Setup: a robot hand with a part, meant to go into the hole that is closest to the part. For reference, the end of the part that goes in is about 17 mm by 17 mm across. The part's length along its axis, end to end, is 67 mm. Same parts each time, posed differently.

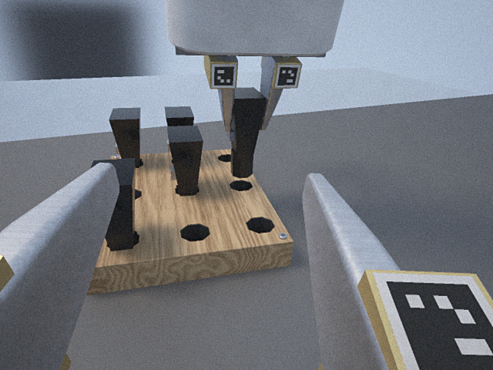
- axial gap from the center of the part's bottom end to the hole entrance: 11.1 mm

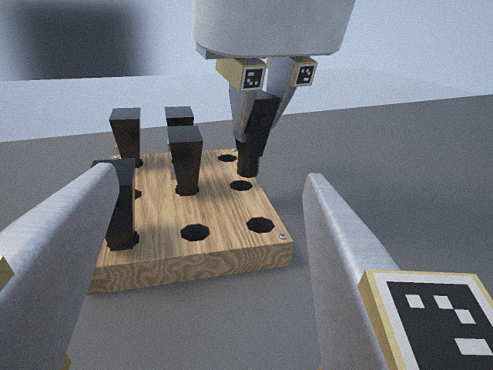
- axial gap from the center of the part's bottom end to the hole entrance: 10.5 mm

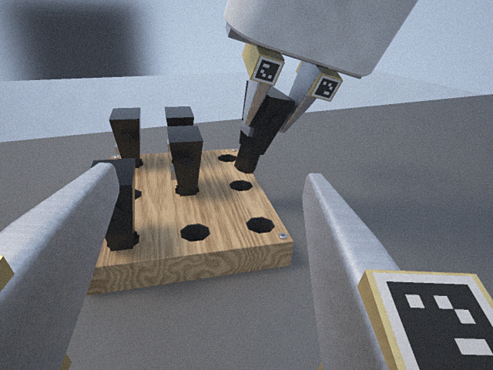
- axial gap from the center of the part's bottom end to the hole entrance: 15.3 mm

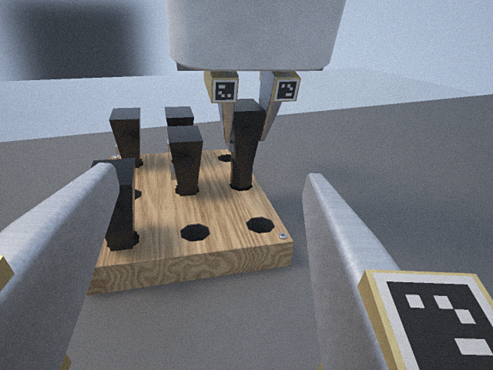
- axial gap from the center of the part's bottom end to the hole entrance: 2.2 mm
